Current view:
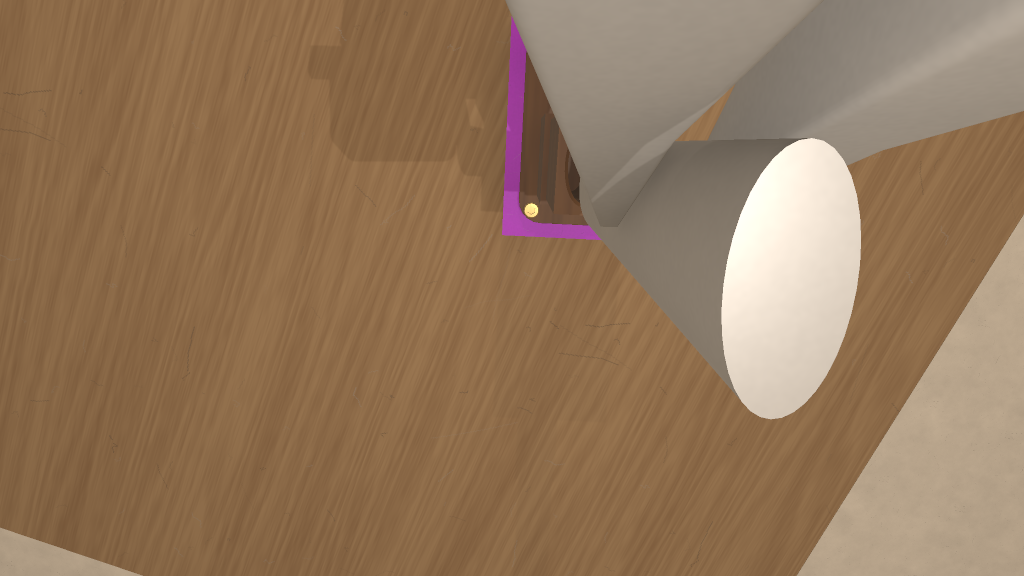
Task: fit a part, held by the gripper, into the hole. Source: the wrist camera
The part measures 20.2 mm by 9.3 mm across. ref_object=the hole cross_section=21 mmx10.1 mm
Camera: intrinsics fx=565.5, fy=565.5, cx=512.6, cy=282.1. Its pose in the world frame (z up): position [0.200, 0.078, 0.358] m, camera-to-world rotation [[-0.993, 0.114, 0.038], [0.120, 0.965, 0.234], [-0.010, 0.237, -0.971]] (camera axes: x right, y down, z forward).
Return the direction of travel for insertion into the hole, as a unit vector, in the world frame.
[0.00, 0.00, -1.00]
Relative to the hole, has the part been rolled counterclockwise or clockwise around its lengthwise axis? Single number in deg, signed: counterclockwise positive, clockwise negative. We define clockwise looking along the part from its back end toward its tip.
+1
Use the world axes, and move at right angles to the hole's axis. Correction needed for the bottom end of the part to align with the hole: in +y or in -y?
-y
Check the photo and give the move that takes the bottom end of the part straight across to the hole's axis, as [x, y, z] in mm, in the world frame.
[-0.1, -4.1, 0.0]
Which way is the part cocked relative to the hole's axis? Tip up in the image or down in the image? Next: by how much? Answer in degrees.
0 deg
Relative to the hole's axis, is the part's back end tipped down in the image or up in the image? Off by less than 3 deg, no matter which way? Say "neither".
neither
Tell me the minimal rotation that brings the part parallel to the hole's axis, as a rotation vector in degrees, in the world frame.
[0, 0, 0]
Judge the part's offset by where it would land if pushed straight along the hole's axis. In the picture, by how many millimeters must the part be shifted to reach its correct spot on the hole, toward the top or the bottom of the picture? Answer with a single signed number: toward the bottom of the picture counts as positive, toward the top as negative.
-4.0 mm
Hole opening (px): (586, 165)
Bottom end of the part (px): (599, 186)
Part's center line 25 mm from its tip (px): (617, 196)
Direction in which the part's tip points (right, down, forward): [0.01, -0.24, 0.97]
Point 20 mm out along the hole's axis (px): (596, 168)
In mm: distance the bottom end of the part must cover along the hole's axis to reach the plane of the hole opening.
Hard to tell when looking along the axis: about 13 to 30 mm. A side view would help.
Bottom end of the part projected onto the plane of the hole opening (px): (587, 180)
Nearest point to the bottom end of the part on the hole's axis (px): (598, 169)
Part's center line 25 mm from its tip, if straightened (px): (617, 196)
